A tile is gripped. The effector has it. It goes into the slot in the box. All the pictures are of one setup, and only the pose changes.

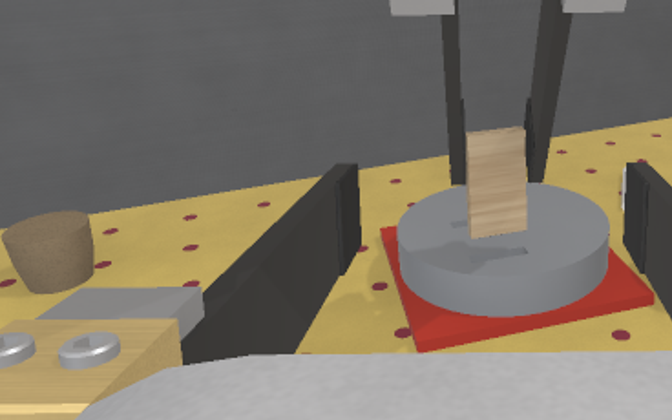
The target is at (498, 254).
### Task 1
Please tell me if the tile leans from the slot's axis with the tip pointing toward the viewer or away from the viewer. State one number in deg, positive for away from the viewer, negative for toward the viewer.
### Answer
0
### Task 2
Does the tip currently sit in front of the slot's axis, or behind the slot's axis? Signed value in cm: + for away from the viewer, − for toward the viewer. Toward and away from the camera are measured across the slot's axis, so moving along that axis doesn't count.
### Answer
-0.02
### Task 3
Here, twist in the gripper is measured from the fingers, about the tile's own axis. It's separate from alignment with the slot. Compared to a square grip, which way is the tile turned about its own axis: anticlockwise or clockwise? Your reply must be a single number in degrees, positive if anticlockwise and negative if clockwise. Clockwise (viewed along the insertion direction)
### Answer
13
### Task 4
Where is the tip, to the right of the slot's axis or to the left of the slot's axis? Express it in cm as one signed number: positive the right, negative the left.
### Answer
-0.01

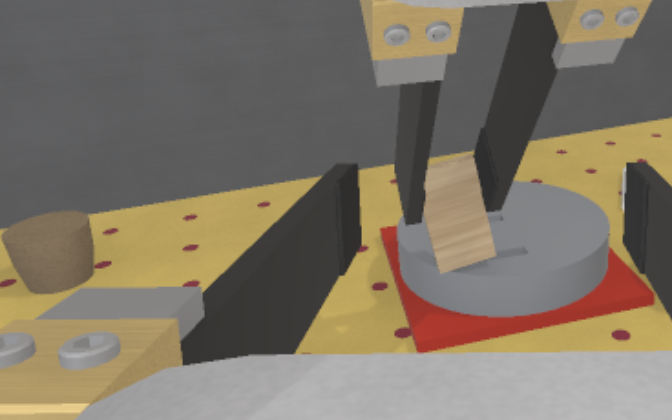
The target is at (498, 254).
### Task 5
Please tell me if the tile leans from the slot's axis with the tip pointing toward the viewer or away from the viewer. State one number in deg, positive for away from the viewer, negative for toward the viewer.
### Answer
0
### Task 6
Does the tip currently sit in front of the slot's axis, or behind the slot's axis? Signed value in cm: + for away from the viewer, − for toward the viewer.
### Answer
-0.85
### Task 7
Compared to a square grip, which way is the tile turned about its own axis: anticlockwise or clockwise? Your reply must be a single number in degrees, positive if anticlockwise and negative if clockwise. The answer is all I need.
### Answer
-2
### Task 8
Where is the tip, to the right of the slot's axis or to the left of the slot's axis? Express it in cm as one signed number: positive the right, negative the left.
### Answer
-1.14

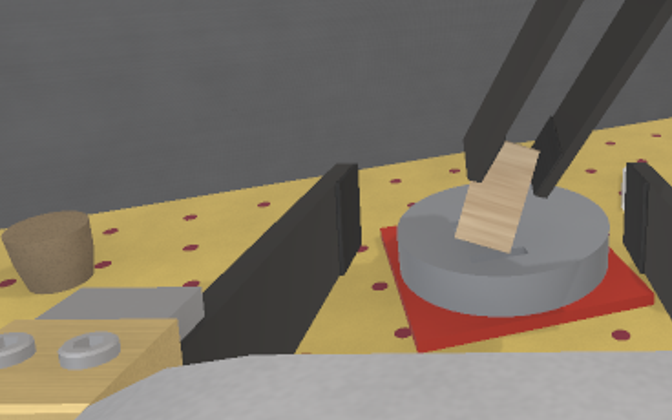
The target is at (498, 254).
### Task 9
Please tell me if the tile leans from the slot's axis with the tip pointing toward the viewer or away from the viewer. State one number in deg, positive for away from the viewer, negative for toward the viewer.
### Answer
-16
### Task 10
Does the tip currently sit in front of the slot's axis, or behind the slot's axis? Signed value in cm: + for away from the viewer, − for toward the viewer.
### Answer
-0.14
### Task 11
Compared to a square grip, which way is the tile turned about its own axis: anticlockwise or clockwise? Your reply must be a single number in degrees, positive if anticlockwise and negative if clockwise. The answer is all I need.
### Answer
-22
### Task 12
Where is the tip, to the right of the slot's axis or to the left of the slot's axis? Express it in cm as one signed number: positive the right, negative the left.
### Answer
-0.58

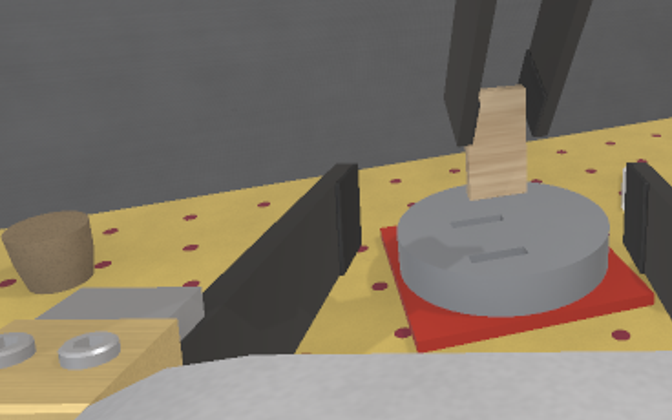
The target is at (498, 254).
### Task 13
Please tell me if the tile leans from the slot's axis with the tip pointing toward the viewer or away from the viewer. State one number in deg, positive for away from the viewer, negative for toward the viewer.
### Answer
0
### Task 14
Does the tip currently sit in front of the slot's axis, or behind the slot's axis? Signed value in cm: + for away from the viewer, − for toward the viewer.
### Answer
0.00
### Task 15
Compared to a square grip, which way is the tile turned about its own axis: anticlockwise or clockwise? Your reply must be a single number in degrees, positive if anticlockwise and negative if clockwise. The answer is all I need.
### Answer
0
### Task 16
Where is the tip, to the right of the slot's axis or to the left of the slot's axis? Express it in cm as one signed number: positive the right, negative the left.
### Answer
0.00

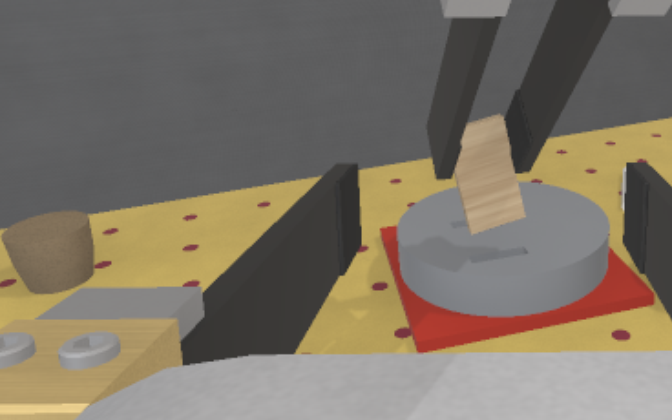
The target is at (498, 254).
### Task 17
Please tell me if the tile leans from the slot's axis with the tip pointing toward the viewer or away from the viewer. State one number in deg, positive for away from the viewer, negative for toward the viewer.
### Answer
-3
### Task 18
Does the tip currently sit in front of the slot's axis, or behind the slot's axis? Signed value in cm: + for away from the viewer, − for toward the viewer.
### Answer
-0.02
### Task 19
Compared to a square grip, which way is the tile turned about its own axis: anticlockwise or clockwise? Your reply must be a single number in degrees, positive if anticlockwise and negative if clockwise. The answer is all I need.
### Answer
-1
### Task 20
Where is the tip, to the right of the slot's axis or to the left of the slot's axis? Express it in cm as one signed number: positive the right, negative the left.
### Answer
-0.02

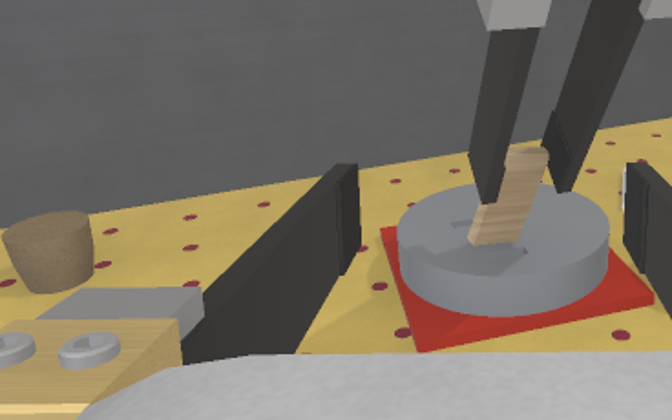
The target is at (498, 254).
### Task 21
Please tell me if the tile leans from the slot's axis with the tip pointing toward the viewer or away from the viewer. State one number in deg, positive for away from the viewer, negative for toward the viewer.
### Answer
4
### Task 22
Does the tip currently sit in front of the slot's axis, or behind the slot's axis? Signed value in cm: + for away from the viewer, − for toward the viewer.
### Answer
0.39
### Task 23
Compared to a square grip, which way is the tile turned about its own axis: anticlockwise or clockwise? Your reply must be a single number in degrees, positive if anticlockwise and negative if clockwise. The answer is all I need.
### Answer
16
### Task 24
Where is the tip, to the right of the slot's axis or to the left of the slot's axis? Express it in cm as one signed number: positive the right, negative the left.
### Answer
-0.21
